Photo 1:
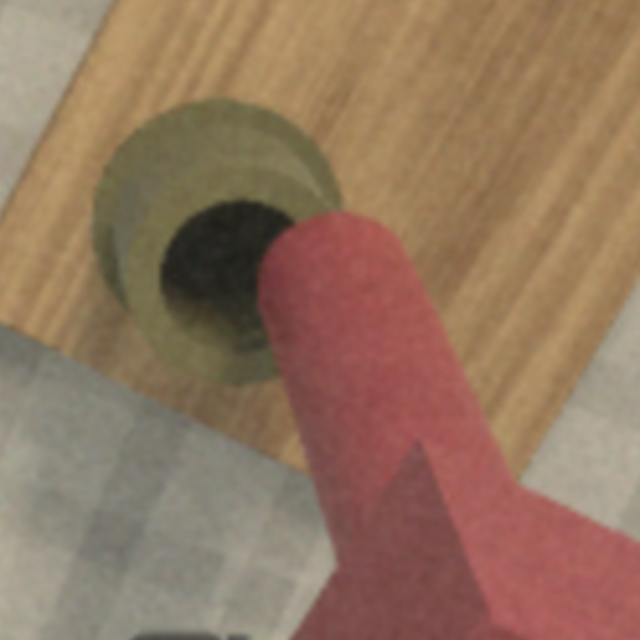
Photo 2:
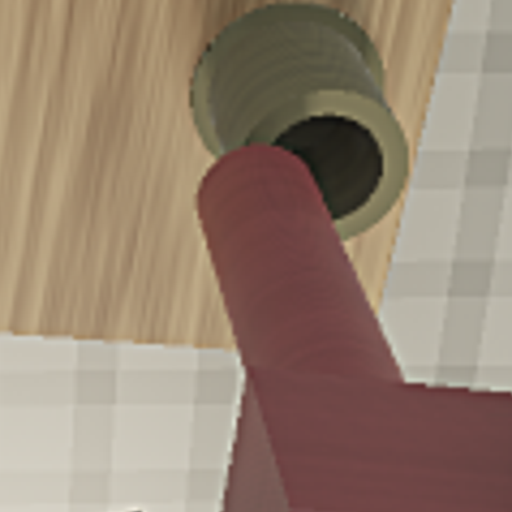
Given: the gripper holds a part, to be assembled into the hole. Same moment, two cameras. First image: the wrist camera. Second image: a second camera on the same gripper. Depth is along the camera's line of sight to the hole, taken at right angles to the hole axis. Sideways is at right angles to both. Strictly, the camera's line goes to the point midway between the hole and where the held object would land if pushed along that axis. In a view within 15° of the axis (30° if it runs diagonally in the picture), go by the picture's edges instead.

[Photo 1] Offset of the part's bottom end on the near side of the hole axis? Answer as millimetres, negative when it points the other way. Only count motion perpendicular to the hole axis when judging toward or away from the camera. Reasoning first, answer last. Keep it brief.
Photo 1: leading end at (335, 286), hole at (238, 277)
Photo 2: leading end at (256, 200), hole at (322, 169)
Let g be the gap along the axis, d the offset away from photo 1's camera, and s the offset to the right in photo 1
s ≈ 7.1 mm
In photo 1 it looks 3.8 mm out along the axis: 0.26 g + 0.96 d - 0.06 s = 3.8
In photo 2 it looks 0.1 mm out along the axis: 0.5 g - 0.81 d + 0.31 s = 0.1
Solving: g = 2.0 mm, d = 3.9 mm
So: -3.9
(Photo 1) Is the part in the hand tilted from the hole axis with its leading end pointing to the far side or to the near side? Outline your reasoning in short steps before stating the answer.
If it were straight, the part would be seen about 16° from end-on
It's seen about 22° from end-on
Its tail end leans 22 - 16 = 6° to the far side, so its leading end points to the near side
So: Near side
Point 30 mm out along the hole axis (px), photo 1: (278, 374)
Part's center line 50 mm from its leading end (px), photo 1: (436, 548)
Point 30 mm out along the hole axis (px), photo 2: (385, 306)
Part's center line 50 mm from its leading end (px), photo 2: (334, 410)
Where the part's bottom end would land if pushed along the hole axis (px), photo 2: (253, 191)
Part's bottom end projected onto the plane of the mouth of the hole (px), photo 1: (332, 280)
